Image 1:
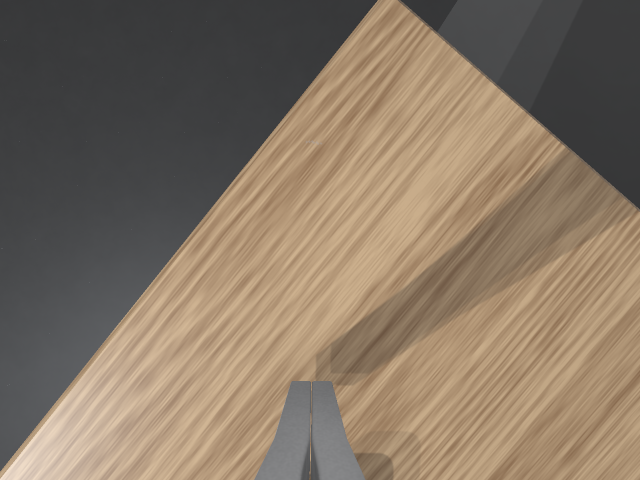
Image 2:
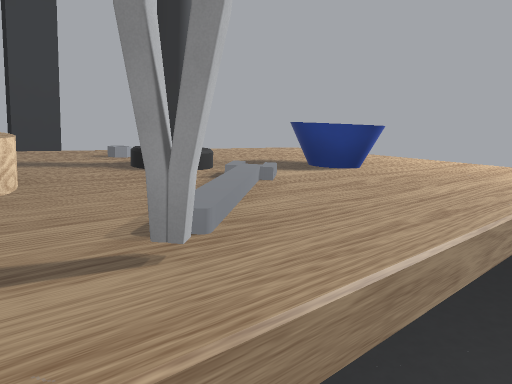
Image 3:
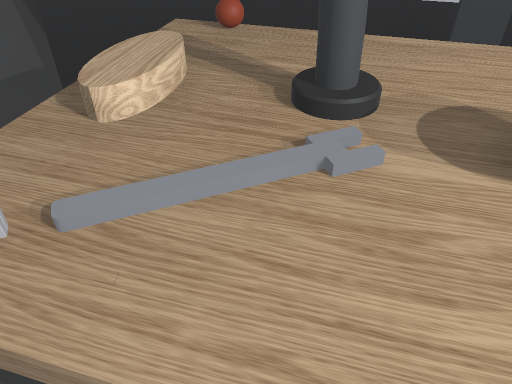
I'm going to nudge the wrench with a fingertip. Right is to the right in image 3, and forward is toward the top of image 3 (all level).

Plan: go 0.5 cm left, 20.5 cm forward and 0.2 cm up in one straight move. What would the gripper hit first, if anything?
The oval block
